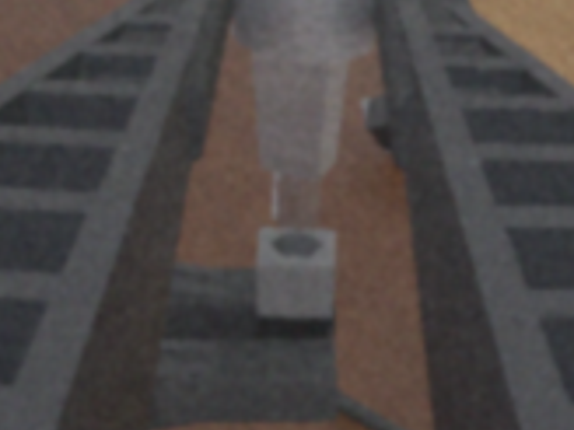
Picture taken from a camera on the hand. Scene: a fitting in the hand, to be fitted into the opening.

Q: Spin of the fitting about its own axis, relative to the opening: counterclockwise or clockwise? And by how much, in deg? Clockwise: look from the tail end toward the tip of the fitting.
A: Hard to tell from this view: probably between 34° clockwise and 1° clockwise. I'd look again from closer, or from another side.

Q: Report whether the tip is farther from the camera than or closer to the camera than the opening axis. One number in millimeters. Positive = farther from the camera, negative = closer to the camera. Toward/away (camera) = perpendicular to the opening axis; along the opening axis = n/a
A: -7.3
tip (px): (296, 219)
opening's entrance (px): (296, 244)
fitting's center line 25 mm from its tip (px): (302, 42)
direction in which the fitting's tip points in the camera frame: [-0.05, 0.95, 0.31]
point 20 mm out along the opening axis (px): (300, 115)
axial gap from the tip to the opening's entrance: 8.2 mm
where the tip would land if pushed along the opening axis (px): (294, 271)
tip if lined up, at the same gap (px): (297, 193)
